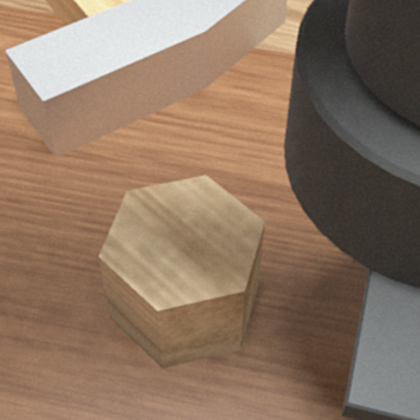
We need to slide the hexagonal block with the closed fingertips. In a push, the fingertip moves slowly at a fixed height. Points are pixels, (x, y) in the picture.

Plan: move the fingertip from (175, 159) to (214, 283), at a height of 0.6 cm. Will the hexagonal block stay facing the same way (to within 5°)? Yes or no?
No
